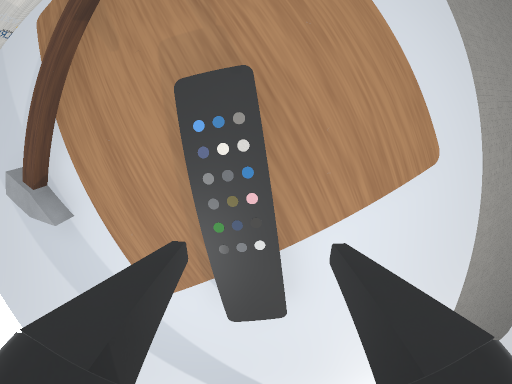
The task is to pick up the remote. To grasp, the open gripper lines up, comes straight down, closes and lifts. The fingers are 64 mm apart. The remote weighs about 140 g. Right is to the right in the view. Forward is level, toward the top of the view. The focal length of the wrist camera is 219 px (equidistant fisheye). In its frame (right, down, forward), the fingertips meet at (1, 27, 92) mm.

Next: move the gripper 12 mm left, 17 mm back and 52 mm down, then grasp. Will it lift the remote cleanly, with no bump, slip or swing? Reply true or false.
true

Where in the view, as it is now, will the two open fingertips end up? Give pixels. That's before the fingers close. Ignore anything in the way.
(196, 234) and (288, 236)

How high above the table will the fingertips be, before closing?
12 mm

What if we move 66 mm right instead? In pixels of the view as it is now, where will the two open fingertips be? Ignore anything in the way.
(335, 251) and (436, 241)

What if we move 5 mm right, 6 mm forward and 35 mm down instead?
(212, 211) and (323, 212)
